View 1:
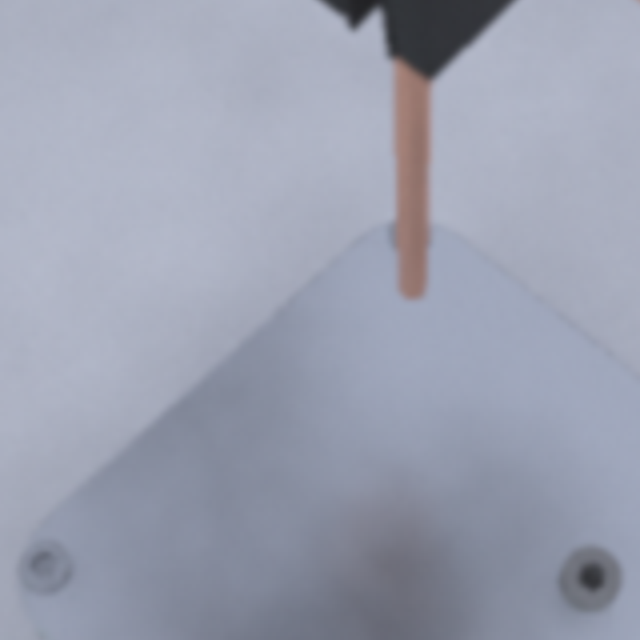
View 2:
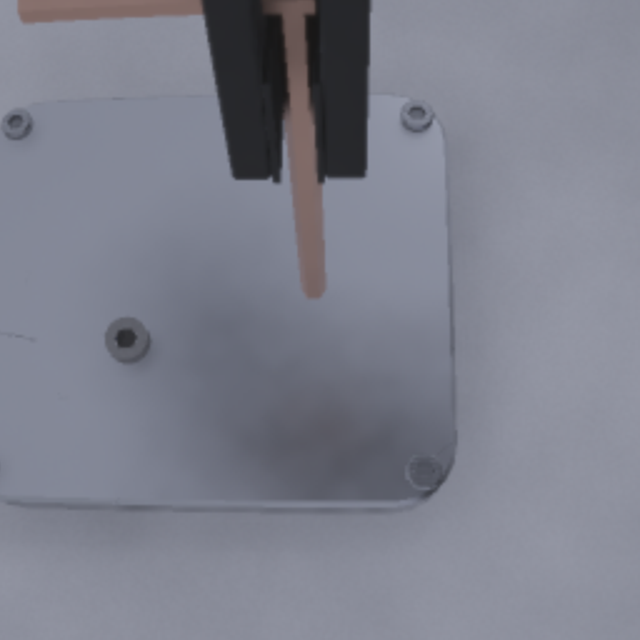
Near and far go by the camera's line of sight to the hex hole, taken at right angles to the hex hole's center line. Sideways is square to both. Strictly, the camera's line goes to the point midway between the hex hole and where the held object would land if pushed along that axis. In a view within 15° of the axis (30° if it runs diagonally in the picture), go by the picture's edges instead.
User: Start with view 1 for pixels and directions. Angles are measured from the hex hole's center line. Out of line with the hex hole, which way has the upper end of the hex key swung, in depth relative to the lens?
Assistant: Toward the lens

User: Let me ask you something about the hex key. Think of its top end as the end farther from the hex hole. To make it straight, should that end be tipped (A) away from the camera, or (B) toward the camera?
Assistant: A

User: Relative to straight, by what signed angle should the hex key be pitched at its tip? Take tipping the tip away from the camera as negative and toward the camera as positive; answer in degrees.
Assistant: +3°

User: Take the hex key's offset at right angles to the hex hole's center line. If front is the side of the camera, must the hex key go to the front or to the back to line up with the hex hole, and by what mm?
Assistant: To the front, 15 mm.

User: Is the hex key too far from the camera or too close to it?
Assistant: Too far from the camera, by 15 mm.

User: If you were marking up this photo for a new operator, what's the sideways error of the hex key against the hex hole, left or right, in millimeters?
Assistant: Left, 28 mm

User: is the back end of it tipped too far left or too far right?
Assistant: left

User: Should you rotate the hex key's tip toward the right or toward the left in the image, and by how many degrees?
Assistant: Toward the left, 2°

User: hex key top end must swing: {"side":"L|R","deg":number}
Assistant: {"side":"R","deg":2}
